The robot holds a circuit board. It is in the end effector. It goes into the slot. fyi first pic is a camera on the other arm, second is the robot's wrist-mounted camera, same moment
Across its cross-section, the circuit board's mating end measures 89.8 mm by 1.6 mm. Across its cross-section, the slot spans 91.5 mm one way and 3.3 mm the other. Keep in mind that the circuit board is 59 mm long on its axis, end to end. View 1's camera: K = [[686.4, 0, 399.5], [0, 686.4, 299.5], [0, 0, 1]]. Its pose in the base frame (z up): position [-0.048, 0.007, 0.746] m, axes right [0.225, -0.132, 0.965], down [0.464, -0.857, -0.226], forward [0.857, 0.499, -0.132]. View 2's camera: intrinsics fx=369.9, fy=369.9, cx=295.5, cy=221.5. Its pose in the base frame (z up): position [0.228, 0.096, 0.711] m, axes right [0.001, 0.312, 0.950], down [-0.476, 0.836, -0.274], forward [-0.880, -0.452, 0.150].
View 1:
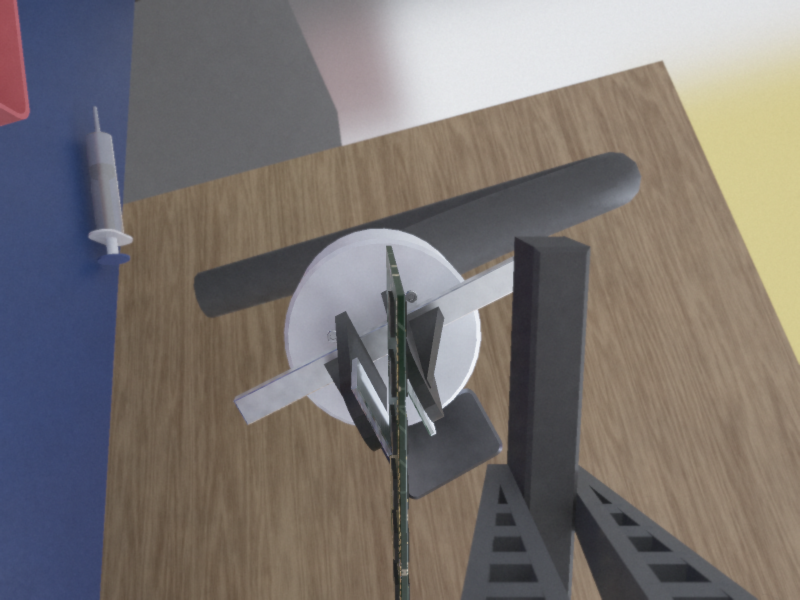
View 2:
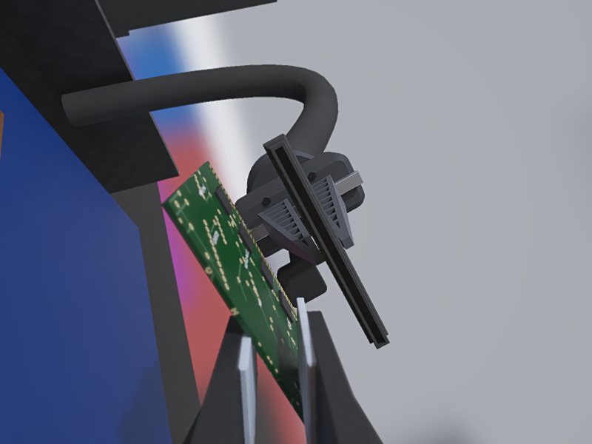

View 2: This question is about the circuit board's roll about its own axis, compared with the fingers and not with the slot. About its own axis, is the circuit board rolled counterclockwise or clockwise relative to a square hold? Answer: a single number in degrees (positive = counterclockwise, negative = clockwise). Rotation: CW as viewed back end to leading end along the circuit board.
+26
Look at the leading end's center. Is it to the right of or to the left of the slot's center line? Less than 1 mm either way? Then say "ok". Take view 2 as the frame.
left
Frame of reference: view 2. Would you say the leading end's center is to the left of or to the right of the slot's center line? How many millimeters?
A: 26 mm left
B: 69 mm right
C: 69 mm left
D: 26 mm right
A
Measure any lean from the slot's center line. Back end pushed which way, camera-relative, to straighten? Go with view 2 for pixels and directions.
Toward the camera.
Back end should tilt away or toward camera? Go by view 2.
toward
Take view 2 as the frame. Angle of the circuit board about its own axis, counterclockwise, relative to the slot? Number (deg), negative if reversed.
-1
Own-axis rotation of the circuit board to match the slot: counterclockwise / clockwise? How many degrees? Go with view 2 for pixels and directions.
counterclockwise, 1°
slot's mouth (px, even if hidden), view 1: [521, 465]
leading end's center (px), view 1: [403, 497]
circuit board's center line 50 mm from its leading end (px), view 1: [392, 406]
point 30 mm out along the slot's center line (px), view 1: [495, 413]
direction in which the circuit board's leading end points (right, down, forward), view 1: [0.06, 0.24, -0.97]
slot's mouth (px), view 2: [334, 253]
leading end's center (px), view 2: [268, 268]
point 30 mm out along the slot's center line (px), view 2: [353, 285]
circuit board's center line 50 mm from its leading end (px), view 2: [274, 351]
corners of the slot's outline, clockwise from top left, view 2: [275, 151], [283, 147], [385, 341], [378, 344]
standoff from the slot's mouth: 4 mm
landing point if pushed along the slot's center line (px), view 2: [268, 265]
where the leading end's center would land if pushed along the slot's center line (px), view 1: [404, 505]
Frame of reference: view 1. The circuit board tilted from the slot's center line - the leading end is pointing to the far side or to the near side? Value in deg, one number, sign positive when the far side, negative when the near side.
+3
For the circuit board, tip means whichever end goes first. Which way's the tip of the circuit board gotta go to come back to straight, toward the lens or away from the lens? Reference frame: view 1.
Toward
